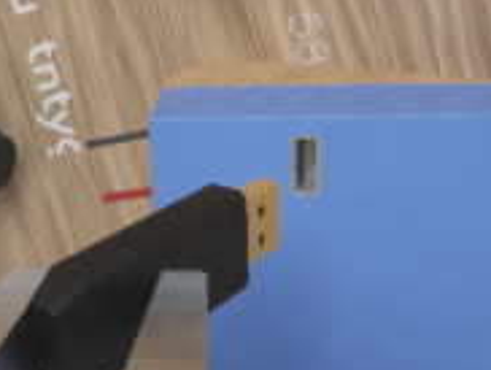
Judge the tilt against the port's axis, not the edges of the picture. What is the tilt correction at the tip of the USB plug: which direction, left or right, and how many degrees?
Left, 32°
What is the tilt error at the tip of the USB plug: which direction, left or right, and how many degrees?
Right, 32°
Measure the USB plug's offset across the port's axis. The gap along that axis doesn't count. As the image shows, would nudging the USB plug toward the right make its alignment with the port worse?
No
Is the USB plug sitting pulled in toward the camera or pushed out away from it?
Pulled in toward the camera, 7.6 mm.
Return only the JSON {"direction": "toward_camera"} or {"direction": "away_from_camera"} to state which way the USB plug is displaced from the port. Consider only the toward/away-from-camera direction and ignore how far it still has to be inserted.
{"direction": "toward_camera"}
